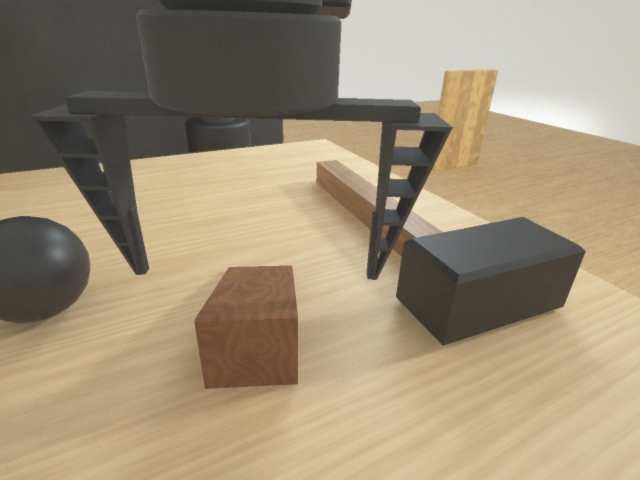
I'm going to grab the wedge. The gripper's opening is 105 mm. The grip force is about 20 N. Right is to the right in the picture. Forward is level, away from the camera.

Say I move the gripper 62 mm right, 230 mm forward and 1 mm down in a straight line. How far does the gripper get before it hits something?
All the way
